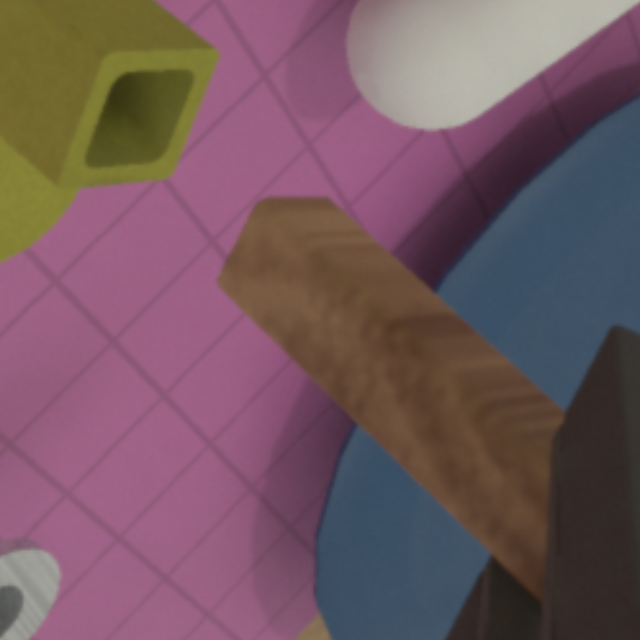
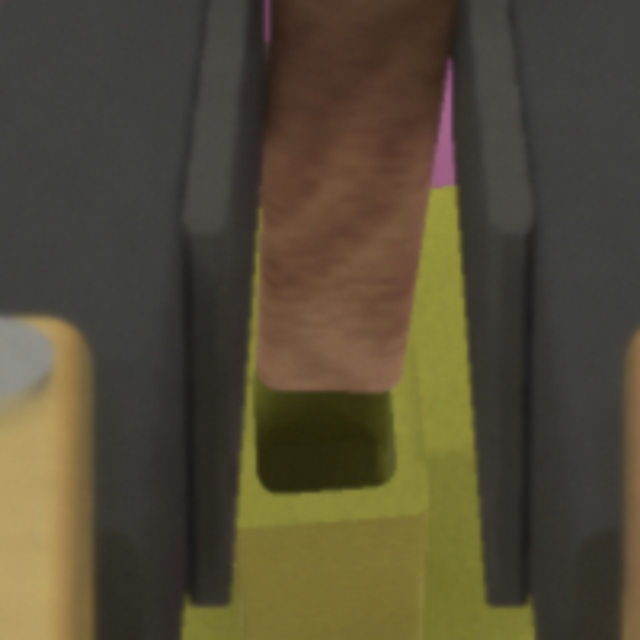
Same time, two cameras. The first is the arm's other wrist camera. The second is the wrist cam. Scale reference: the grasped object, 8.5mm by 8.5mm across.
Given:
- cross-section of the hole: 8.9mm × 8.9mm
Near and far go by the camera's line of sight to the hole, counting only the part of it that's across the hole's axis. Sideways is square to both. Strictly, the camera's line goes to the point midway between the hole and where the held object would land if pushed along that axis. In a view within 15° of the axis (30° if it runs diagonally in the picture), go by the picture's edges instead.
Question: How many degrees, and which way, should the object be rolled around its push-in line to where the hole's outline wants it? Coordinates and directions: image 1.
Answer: 4° counterclockwise.
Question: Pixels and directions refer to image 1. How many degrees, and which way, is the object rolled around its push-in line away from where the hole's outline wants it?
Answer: 4° clockwise.
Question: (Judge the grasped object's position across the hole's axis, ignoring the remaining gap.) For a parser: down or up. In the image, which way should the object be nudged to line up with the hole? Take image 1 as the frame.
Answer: up
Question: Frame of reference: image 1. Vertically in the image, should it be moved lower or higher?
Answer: Higher
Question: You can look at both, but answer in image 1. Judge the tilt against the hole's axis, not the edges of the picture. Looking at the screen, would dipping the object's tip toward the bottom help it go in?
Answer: Yes
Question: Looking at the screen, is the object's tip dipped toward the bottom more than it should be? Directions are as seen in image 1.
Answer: No
